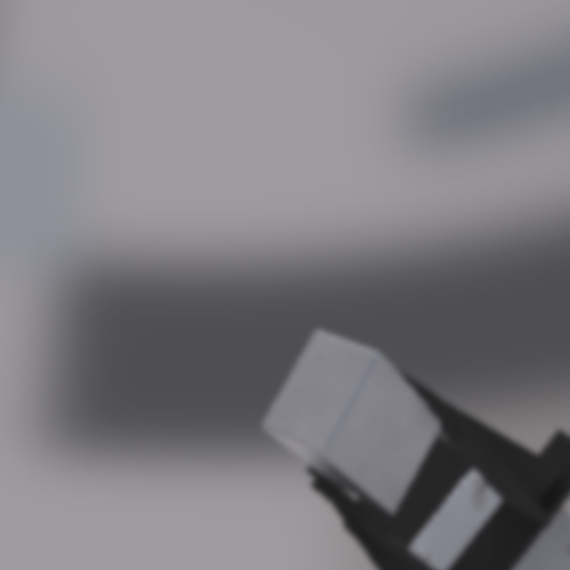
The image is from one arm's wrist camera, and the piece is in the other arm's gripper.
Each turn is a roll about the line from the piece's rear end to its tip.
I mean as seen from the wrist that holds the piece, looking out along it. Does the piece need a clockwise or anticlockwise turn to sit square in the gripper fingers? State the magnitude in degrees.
Anticlockwise, 10°

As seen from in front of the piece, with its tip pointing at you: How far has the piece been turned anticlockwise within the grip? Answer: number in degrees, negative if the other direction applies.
10

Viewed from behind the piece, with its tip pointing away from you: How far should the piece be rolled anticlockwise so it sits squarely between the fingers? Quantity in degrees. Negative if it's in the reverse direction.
10
